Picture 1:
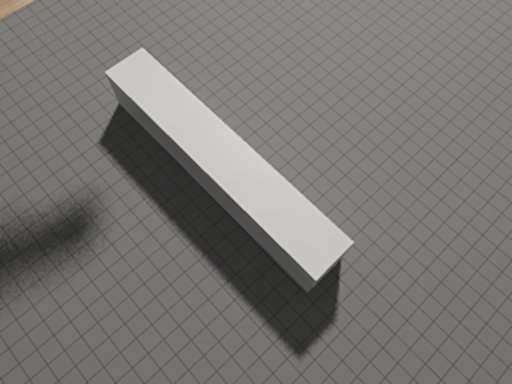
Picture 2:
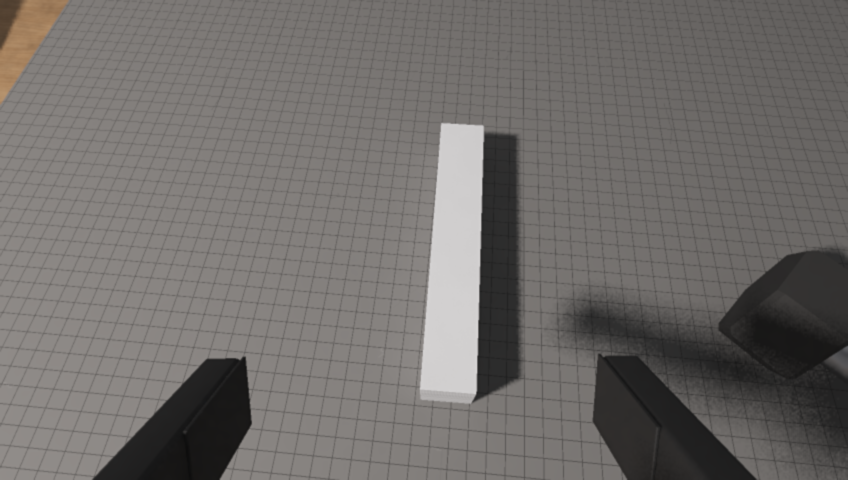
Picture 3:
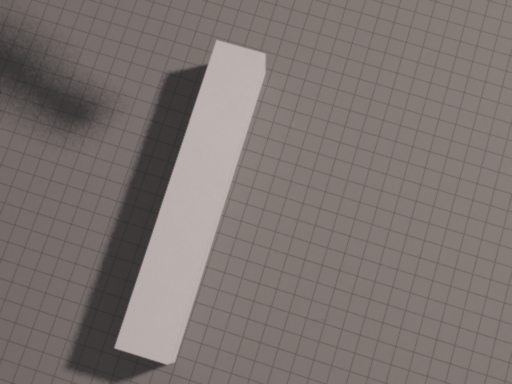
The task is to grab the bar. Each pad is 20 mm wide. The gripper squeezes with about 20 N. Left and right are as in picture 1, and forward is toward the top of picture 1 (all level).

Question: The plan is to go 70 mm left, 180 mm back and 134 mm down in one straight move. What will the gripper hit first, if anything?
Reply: The dumbbell
